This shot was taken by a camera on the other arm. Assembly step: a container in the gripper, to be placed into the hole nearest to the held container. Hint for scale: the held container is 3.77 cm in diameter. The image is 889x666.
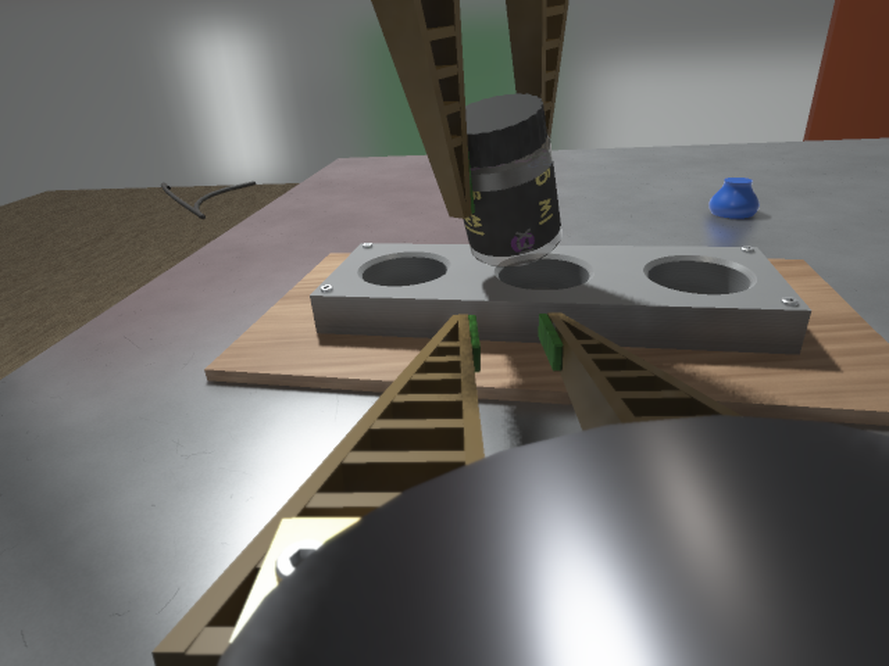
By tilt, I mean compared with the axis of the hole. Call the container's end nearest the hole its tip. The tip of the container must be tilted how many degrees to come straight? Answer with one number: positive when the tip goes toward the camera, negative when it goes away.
+13°
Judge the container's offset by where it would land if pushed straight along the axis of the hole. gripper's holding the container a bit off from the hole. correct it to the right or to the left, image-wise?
to the right
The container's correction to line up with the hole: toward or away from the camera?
Away
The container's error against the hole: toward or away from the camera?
Toward
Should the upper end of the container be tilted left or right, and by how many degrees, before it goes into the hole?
Right, 9 degrees
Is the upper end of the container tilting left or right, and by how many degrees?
Left, 9 degrees
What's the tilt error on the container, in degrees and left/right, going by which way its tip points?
9° right
